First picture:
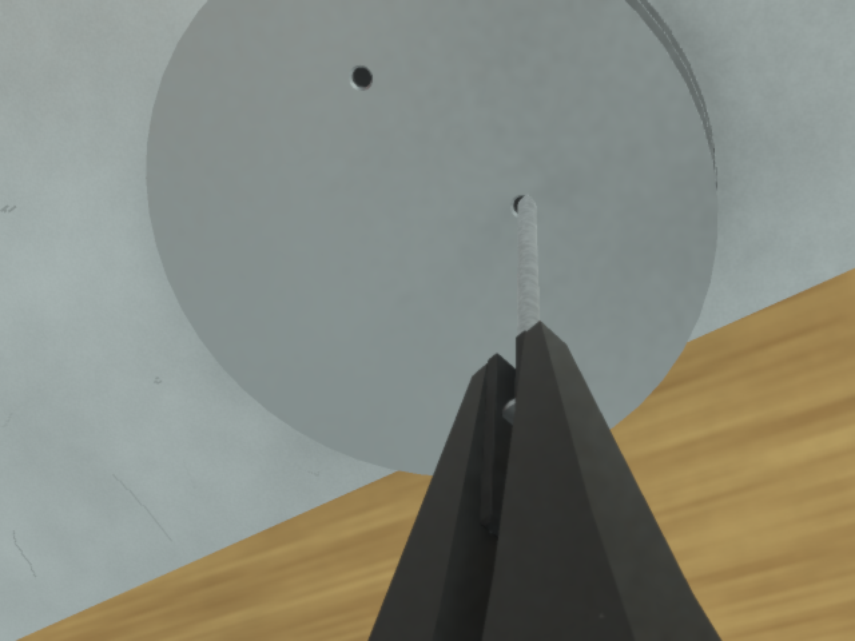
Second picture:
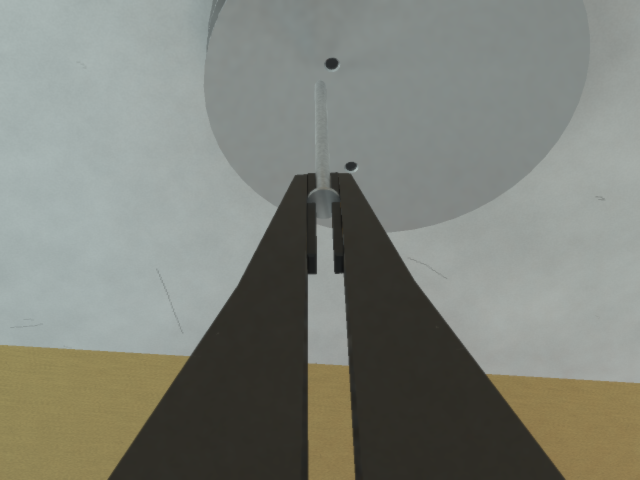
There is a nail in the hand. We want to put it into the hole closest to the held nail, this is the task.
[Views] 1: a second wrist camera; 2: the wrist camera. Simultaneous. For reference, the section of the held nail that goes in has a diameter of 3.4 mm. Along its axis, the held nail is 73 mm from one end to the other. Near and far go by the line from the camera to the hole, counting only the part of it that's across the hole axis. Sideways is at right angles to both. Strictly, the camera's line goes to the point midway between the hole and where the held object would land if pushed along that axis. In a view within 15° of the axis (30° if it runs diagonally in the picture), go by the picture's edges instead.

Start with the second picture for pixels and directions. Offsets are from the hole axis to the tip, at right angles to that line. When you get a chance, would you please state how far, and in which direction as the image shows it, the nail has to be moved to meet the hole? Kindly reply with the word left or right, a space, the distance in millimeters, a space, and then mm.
right 4.1 mm
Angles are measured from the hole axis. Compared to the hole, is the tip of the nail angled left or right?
Right.
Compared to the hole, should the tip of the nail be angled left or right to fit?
Left.
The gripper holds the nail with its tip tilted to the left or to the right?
The tip is tilted to the right.
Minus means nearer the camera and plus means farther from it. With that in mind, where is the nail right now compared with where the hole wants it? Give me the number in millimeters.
+1.4 mm
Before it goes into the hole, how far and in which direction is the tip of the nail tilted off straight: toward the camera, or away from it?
11° away from the camera
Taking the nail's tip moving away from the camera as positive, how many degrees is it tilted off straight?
11°
